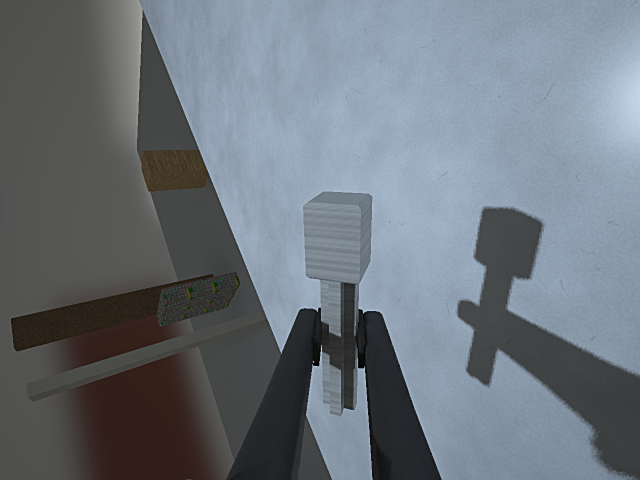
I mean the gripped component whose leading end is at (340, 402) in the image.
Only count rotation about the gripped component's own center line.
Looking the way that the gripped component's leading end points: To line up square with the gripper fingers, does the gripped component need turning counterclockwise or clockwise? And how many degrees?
15° counterclockwise
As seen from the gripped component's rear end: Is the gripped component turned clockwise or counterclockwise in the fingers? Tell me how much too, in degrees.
15° clockwise
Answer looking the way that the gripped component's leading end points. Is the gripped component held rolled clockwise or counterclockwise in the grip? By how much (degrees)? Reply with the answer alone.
15° clockwise
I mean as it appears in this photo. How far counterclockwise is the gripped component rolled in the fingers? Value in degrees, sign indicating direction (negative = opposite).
-15
